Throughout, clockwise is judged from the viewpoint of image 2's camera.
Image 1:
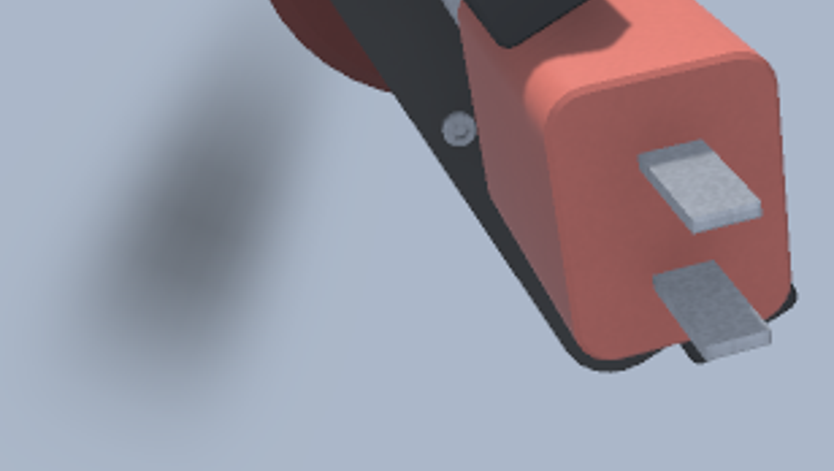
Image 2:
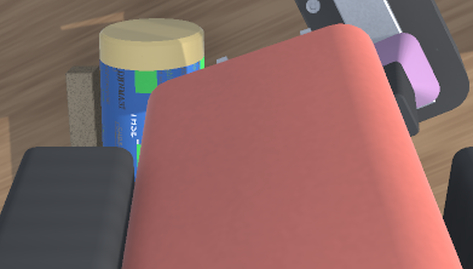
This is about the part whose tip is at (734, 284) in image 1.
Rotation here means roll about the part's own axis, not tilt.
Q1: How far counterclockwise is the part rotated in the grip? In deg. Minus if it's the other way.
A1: 21.3
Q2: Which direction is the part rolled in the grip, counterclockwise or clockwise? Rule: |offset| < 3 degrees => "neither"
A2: Counterclockwise
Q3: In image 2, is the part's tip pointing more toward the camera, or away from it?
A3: Away
